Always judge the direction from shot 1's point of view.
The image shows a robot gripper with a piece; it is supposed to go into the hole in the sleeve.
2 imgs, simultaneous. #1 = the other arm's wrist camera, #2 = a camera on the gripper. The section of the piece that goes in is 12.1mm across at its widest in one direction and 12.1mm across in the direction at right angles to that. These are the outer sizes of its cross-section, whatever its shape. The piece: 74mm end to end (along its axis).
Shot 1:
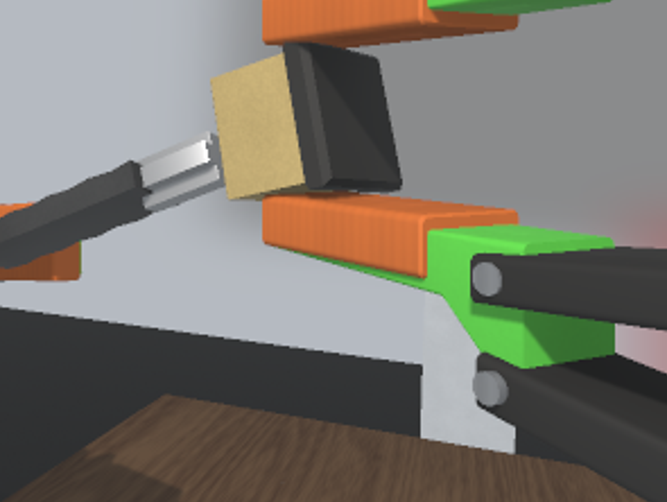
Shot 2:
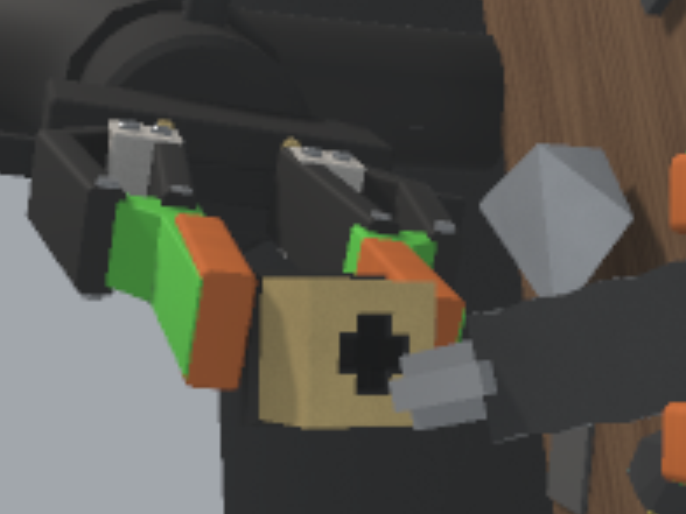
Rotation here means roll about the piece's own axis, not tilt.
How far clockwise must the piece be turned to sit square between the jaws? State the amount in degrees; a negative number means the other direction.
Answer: -7
